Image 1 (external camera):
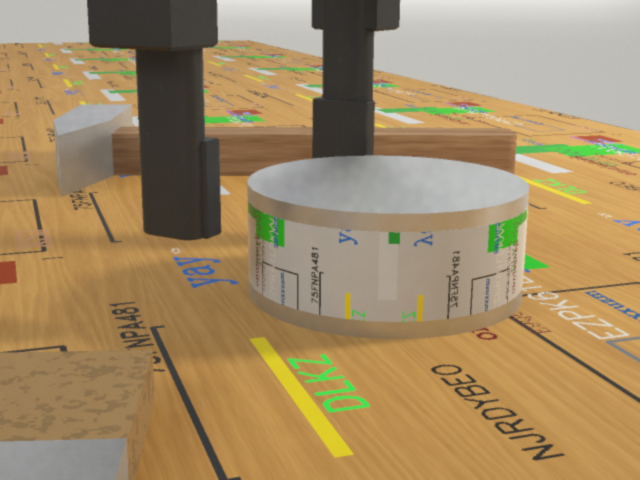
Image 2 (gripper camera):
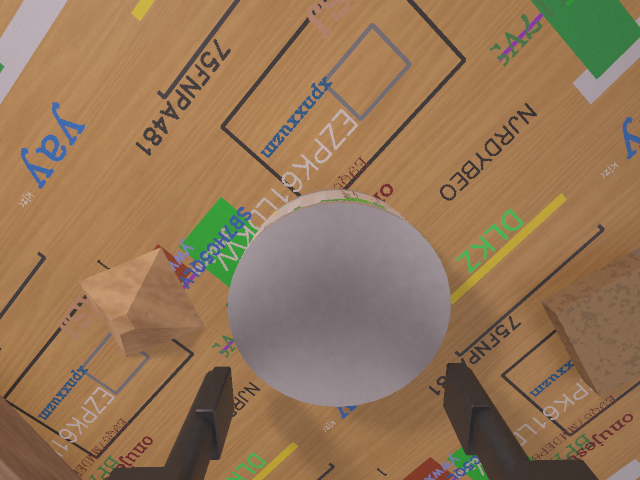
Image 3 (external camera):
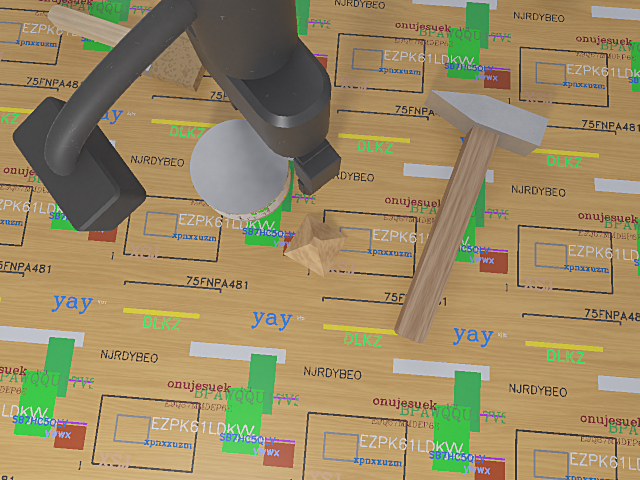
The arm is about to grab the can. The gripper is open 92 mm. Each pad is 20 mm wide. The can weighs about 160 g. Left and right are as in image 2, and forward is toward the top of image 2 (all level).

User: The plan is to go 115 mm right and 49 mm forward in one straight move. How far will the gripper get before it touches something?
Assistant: About 13 mm
